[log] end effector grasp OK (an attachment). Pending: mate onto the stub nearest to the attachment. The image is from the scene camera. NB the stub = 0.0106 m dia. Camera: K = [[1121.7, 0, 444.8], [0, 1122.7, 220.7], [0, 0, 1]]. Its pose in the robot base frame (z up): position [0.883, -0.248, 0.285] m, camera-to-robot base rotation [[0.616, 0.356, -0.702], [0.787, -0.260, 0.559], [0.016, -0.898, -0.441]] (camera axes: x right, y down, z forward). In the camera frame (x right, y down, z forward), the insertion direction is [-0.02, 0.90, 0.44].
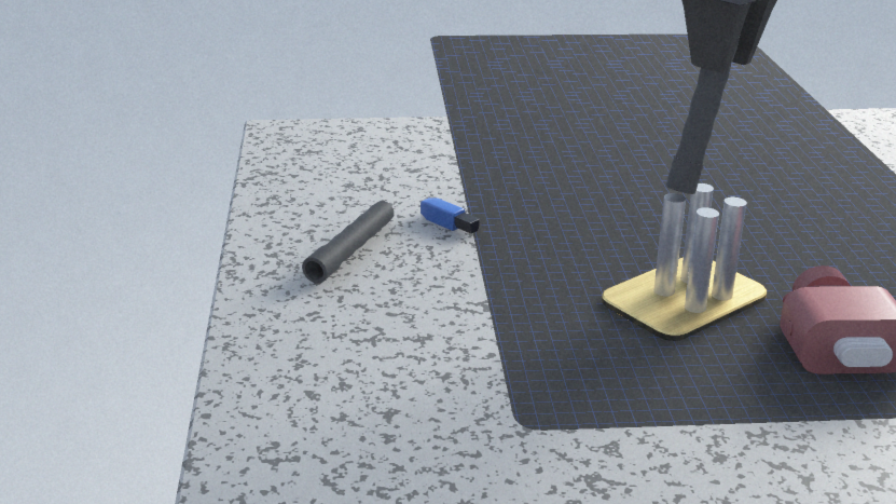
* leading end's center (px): (680,189)
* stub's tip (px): (675,197)
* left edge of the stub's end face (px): (664,196)
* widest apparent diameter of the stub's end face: 22 px
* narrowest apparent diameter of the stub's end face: 9 px
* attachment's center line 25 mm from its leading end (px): (694,140)
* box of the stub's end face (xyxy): [664, 193, 686, 202]
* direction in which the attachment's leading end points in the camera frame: [-0.23, 0.94, 0.24]
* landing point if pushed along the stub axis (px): (679,195)
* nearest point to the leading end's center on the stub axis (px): (675,191)
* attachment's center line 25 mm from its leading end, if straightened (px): (686,141)
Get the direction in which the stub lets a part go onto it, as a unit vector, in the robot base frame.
[0.00, 0.00, -1.00]
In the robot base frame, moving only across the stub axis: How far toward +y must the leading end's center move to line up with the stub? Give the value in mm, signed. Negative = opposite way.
-3.9
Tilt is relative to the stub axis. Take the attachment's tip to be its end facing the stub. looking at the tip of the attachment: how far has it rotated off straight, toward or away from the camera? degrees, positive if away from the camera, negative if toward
-14.4°
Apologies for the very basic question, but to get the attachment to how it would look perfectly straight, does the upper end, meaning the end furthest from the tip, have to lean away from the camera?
No
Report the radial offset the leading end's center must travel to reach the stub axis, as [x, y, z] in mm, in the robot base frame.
[0.5, -3.9, 0.0]
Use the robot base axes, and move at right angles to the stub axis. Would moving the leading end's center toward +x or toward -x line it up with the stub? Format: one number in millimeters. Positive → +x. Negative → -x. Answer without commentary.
0.5
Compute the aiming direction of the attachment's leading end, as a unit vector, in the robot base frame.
[0.03, -0.29, -0.96]
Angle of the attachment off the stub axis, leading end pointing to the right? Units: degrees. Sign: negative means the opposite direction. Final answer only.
-9.3
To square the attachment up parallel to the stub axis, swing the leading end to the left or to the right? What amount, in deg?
9.3° right
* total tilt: 17.1°
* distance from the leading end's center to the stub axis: 4.0 mm
